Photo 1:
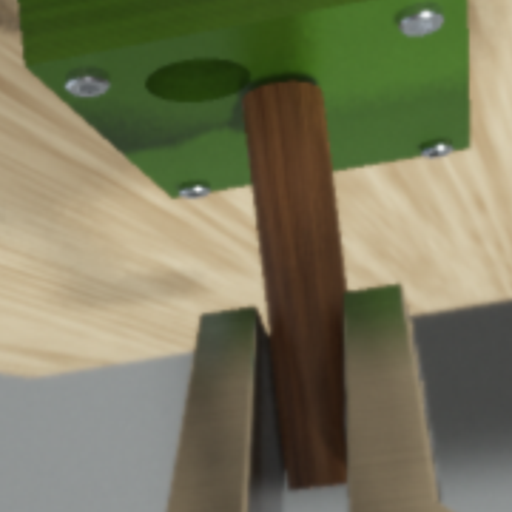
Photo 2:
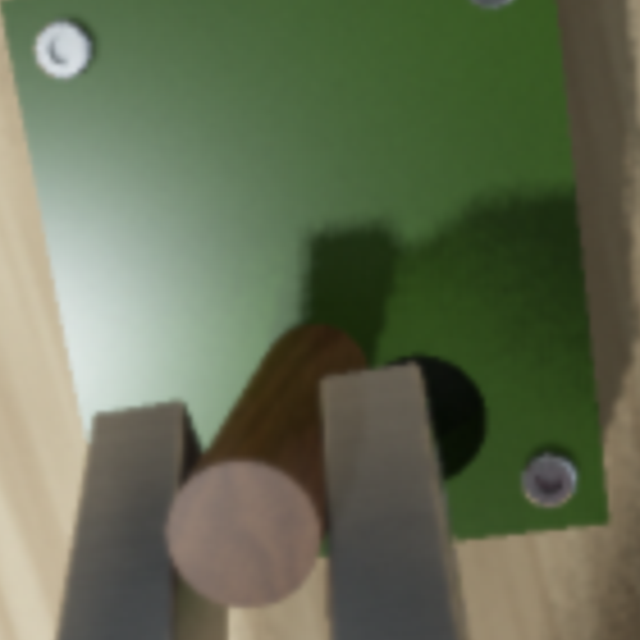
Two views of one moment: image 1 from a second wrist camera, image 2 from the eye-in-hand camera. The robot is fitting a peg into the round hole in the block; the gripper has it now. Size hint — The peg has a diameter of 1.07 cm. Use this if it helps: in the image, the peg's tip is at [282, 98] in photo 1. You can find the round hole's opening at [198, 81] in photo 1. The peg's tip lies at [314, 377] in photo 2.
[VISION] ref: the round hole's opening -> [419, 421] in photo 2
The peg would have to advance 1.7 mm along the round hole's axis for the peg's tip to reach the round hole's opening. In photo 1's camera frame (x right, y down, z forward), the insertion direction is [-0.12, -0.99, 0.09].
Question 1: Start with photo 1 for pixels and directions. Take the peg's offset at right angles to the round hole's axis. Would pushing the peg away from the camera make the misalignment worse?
Yes
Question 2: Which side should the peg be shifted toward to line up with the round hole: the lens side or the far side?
the lens side
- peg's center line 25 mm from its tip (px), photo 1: [305, 287]
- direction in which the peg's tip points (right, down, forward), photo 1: [-0.12, -0.99, 0.09]
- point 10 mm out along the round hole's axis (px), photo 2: [415, 447]
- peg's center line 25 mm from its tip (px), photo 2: [285, 442]
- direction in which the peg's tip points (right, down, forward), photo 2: [0.12, -0.31, 0.94]
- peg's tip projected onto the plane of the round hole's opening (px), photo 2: [316, 373]
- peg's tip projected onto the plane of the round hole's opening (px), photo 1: [280, 86]
